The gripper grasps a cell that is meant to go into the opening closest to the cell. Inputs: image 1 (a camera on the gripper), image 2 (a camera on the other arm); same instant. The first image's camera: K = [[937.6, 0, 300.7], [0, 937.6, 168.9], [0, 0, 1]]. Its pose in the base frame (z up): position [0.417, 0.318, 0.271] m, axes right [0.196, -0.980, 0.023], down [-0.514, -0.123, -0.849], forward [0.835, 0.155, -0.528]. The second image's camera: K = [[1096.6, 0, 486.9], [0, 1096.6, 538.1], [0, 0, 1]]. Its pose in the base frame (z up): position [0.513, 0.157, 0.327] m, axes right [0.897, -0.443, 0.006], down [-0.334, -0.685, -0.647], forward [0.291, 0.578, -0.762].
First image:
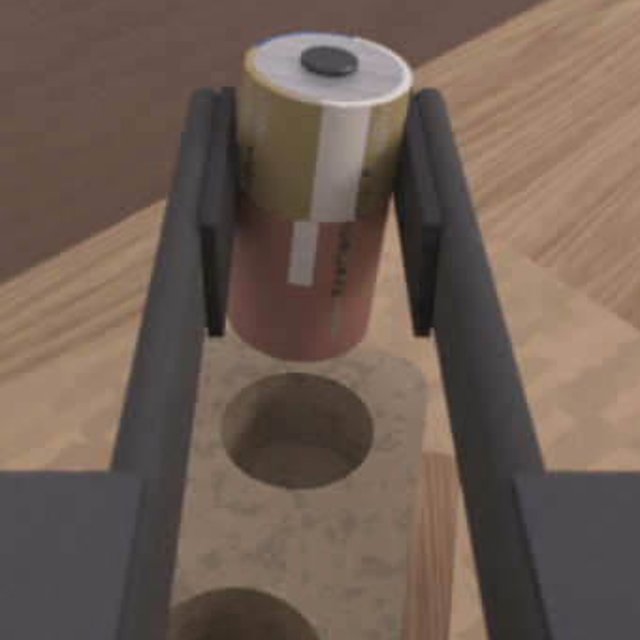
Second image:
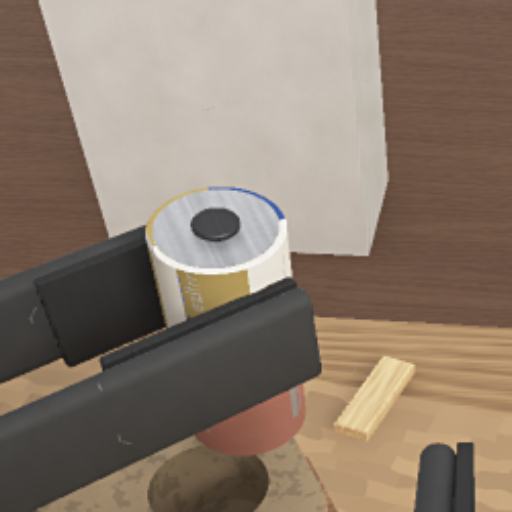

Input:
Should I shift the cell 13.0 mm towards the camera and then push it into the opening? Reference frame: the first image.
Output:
Not yet. Tilt the cell's back end 4° left, pivoting on its lower end. Then make that move, and slide it straight in.
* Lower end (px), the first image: (297, 314)
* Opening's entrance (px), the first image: (297, 427)
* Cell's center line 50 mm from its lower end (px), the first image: (328, 64)
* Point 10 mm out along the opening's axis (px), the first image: (298, 386)
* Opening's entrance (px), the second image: (208, 486)
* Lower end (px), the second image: (247, 413)
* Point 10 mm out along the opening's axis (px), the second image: (200, 455)
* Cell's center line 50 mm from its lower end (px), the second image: (216, 227)
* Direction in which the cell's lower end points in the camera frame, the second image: [-0.06, 0.60, 0.79]
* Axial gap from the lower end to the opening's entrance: 15.1 mm
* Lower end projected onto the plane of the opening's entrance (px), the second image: (257, 460)
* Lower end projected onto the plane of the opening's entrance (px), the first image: (296, 375)
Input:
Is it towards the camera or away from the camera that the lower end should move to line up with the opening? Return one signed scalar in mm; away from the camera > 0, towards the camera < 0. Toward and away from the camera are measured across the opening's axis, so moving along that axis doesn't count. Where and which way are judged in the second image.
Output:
-4.6
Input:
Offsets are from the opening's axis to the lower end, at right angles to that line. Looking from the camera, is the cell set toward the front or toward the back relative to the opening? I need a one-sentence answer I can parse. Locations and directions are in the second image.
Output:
It is set toward the back.
